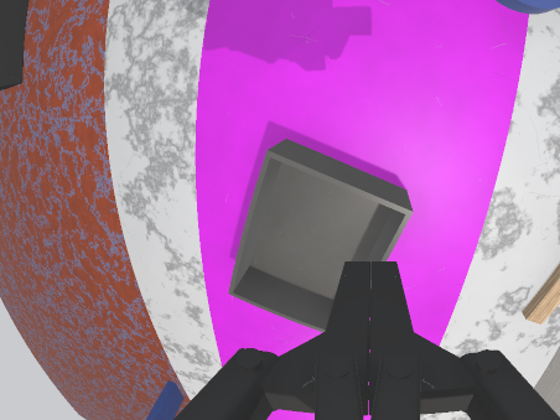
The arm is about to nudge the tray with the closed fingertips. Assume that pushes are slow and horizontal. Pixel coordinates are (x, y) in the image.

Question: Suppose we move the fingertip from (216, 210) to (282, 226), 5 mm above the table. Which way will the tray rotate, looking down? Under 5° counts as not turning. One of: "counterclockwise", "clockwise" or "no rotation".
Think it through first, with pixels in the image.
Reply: In the image, it goes mostly right.
The center of mass is at (314, 241). Projected to the push's height, it's at (317, 234).
The push's line passes through the center of mass.
Pushing right, through the center of mass, slides it with almost no turn.
Answer: no rotation
